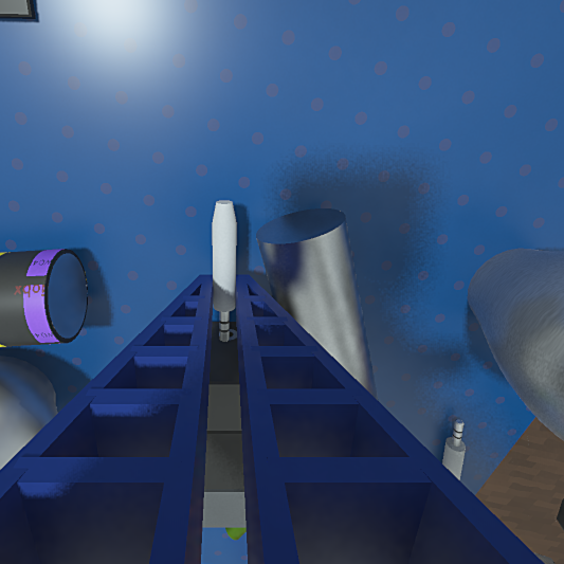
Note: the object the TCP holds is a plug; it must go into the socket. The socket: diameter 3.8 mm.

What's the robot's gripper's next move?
Shift the plug 2 mm right and 7 mm away from the camera. Then guide it straight in.
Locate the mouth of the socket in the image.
(228, 334)
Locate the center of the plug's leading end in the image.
(224, 339)
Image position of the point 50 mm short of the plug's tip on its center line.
(224, 206)
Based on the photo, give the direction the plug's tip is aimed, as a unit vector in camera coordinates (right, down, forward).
[0.00, 0.94, 0.35]
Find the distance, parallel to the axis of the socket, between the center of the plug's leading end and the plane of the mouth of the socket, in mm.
3 mm
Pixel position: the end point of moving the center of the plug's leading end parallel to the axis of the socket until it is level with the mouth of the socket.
(224, 346)
